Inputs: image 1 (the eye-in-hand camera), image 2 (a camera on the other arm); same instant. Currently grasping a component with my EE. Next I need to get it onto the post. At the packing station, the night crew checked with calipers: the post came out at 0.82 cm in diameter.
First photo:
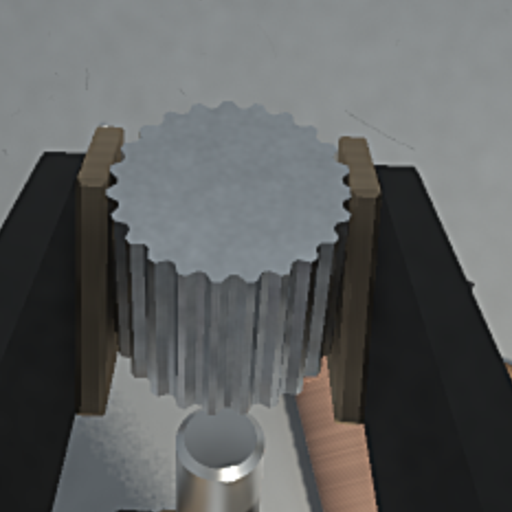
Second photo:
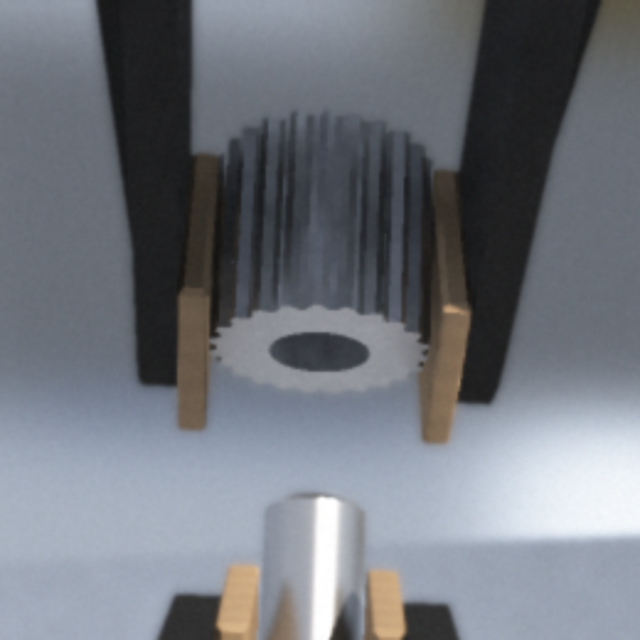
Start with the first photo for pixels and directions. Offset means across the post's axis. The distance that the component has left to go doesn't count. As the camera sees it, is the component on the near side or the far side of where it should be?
the far side
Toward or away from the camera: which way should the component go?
Toward the camera
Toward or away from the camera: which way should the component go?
Toward the camera
